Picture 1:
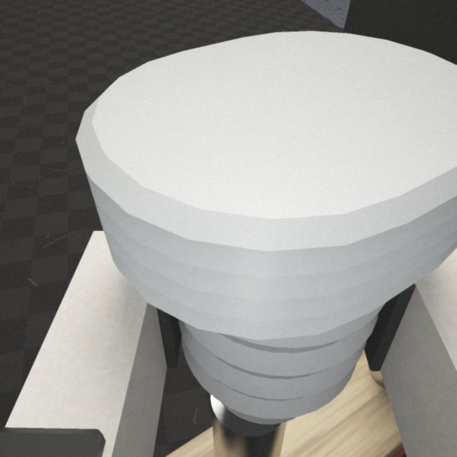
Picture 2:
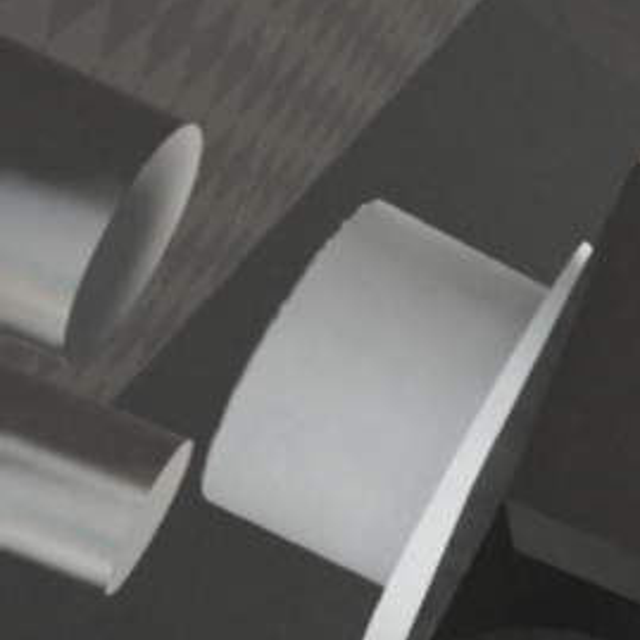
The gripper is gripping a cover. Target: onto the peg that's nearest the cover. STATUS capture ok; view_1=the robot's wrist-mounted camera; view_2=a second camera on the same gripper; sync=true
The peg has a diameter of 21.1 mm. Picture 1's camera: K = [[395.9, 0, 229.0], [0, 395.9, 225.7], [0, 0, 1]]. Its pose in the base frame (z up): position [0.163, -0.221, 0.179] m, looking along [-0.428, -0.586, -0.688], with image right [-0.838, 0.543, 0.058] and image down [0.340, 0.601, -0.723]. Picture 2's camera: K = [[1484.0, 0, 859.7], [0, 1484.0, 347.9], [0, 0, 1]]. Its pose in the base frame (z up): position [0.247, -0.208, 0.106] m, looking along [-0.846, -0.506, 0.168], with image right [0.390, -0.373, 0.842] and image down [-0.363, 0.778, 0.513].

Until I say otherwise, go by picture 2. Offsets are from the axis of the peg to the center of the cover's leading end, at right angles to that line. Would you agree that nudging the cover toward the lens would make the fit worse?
No
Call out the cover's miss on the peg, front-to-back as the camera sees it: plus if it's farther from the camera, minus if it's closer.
+1.8 mm
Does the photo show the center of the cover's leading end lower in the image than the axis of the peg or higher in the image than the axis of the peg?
Lower
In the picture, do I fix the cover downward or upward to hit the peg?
Fix it upward in the picture.
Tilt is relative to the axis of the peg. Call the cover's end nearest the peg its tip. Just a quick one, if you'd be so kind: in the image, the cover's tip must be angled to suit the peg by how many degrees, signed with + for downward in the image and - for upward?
+3.0°
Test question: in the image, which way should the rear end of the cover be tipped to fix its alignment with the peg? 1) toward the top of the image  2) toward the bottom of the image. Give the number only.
1
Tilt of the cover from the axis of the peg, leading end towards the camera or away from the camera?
Away
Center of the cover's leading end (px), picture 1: (264, 365)
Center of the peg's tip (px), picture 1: (250, 395)
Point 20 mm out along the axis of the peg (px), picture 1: (253, 351)
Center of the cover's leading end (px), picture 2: (296, 347)
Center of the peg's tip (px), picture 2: (135, 243)
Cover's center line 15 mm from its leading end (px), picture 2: (461, 431)
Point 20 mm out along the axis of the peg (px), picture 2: (375, 351)
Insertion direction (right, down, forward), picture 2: [-0.88, -0.43, -0.22]
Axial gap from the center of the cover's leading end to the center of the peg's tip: 14.1 mm
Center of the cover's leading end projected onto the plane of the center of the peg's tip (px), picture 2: (126, 272)
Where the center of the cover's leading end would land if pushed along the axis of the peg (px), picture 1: (261, 395)
